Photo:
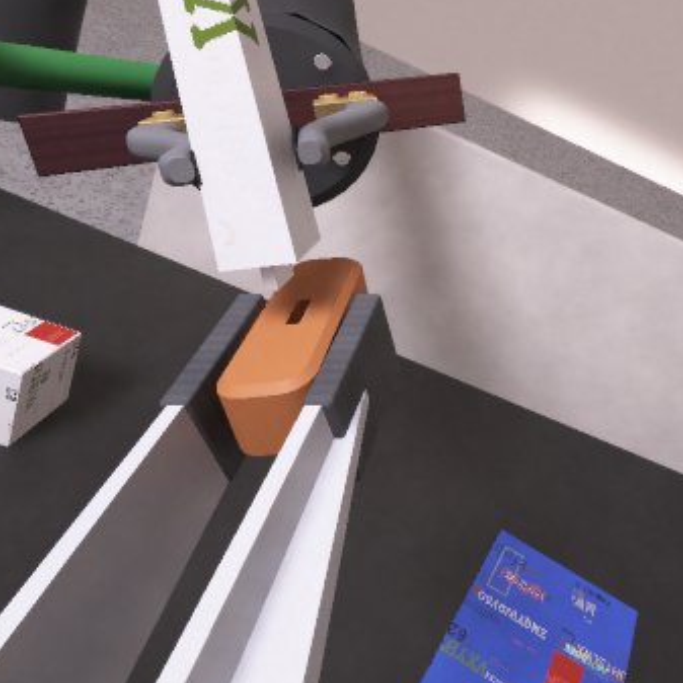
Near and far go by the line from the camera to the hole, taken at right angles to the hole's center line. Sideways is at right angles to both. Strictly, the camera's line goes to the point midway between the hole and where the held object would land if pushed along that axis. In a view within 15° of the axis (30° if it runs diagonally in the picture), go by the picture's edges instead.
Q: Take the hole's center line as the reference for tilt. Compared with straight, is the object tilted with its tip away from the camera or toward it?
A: It's tilted with its tip toward the camera.
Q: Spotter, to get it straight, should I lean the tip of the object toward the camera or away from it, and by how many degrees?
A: Away from the camera, 11°
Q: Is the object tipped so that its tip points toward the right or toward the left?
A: Its tip points toward the left.
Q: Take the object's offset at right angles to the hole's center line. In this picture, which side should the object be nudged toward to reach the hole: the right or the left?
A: It should be nudged toward the right.
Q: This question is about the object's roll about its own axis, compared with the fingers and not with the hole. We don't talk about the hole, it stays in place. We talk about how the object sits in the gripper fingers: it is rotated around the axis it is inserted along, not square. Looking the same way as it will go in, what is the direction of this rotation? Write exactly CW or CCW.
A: CW
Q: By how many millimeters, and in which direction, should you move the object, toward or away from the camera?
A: 1.6 mm away from the camera
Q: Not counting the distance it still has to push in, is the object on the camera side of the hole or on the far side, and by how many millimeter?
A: On the camera side, 1.6 mm.
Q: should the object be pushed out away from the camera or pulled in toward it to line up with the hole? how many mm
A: pushed out away from the camera, 1.6 mm
